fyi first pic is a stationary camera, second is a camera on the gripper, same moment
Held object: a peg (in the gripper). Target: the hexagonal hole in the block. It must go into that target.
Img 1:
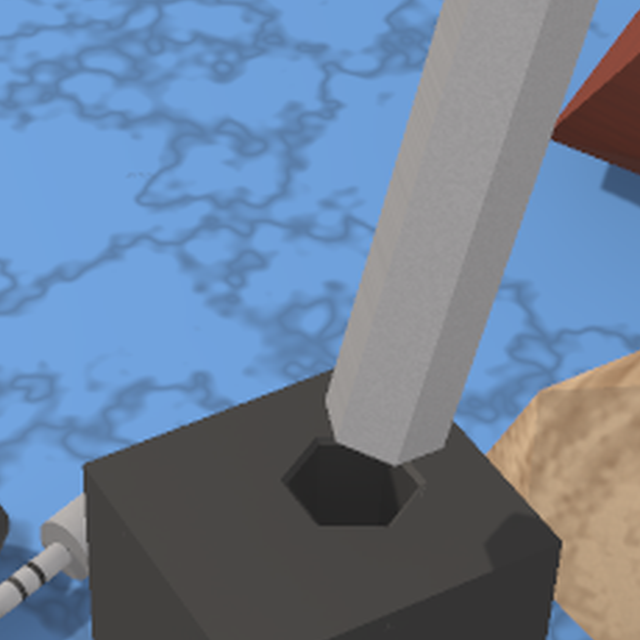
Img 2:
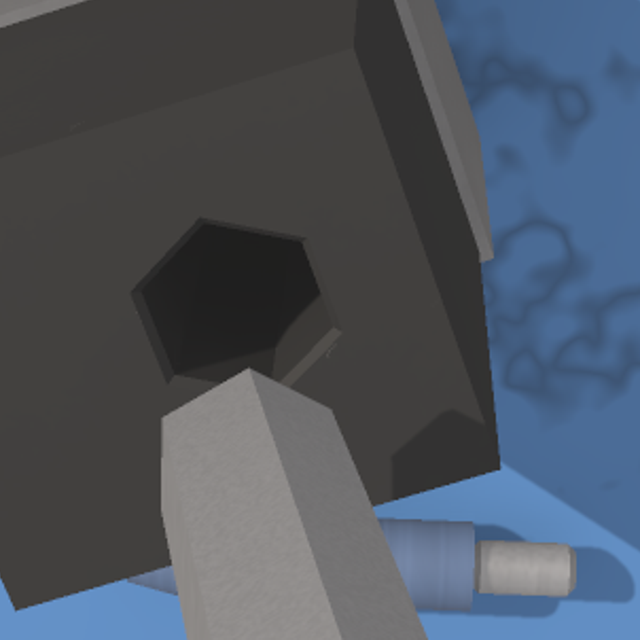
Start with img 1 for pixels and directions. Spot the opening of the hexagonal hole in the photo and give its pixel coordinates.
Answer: [353, 480]
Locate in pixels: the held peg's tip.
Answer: [382, 428]
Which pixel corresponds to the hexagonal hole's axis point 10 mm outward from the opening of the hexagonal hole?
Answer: [358, 405]
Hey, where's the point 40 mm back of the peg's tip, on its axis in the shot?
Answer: [505, 46]
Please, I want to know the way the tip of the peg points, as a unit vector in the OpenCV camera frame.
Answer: [-0.15, 0.71, 0.69]
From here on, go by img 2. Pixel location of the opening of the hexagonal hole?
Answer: [236, 312]
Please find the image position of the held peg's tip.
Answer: [245, 454]
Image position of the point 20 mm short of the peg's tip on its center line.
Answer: [297, 627]
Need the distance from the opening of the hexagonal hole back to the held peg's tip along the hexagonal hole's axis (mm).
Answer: 10.8 mm
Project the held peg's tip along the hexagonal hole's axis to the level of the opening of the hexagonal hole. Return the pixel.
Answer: [257, 372]
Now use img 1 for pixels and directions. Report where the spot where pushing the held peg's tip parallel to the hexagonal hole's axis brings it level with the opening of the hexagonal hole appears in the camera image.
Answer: [376, 510]
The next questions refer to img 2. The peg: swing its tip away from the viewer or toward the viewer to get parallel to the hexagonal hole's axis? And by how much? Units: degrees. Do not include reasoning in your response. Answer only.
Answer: toward, 5°
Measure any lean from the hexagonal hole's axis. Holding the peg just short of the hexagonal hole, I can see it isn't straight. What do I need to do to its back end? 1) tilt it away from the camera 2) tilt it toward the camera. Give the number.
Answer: 1
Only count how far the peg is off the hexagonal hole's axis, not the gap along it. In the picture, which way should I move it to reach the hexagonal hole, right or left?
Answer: left
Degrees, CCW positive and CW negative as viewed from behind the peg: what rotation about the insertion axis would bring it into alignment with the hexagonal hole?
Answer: 21°
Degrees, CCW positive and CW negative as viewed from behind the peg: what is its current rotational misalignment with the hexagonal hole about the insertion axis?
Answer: -21°
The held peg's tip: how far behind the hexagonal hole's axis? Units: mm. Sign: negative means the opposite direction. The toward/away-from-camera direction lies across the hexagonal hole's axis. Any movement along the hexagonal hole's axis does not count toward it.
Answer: 4.1
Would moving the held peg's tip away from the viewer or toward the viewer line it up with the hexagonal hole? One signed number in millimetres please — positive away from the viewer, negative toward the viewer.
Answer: -4.1
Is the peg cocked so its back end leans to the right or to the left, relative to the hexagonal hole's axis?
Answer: right
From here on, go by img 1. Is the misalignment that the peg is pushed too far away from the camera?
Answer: No
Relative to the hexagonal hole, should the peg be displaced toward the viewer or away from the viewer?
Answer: Away from the viewer
